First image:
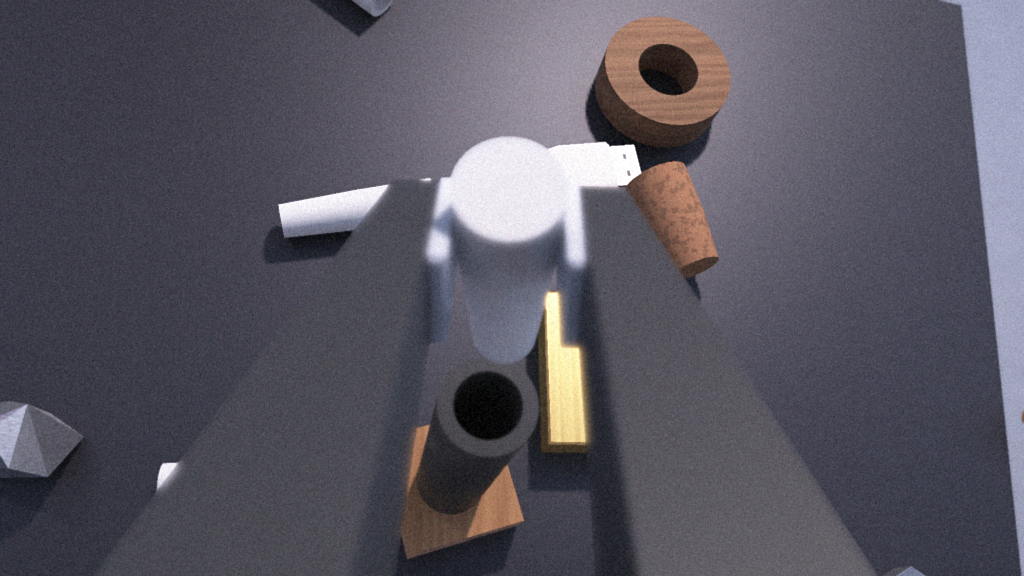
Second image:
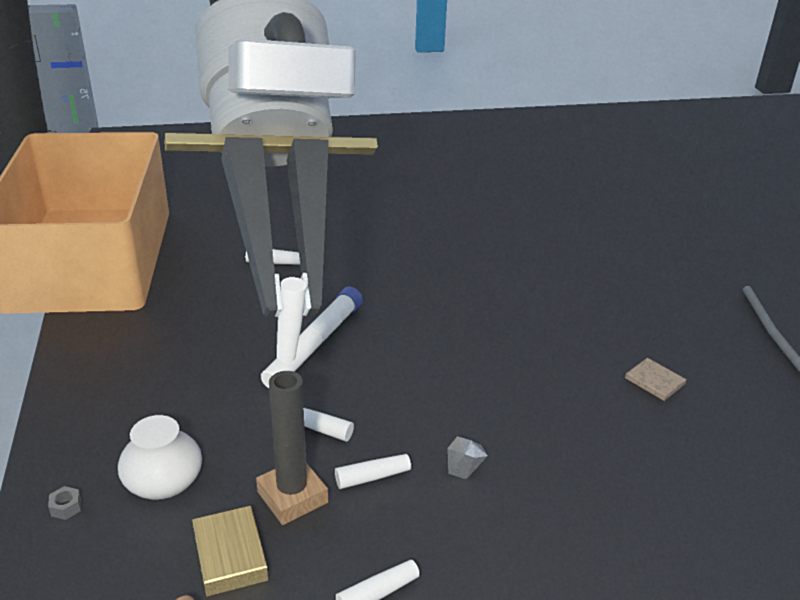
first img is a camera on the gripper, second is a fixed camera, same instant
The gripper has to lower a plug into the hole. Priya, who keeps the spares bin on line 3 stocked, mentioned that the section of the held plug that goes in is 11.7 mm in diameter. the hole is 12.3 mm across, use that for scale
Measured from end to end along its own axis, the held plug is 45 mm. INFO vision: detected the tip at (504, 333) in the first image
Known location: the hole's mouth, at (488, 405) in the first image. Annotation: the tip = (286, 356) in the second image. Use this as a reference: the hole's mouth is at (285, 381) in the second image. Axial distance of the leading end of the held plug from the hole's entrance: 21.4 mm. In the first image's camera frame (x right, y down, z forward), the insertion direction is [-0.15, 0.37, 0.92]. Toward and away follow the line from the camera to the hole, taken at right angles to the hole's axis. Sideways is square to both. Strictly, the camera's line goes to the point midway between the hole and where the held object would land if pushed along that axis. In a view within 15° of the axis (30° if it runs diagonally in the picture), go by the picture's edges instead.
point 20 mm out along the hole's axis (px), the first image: (504, 373)
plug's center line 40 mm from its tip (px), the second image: (293, 292)
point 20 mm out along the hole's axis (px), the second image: (283, 351)
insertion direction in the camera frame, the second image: [-0.03, 0.82, 0.57]
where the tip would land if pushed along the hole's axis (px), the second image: (288, 388)
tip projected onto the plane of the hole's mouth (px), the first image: (487, 372)

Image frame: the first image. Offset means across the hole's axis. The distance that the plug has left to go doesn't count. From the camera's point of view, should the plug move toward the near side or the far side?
Toward the near side.

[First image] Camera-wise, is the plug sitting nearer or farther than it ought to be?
farther

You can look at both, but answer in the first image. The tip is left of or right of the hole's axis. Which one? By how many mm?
left, 2.5 mm

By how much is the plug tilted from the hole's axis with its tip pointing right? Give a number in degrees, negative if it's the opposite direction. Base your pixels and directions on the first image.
7

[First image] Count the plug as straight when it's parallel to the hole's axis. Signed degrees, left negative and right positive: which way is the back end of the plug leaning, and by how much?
-7°

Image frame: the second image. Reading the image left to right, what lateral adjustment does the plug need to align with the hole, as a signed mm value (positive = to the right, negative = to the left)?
-1.2 mm

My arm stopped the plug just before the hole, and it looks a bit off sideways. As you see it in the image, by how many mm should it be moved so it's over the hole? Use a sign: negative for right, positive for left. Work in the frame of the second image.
+1.2 mm

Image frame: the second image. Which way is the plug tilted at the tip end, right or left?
Left

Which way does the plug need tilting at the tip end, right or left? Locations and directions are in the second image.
Right
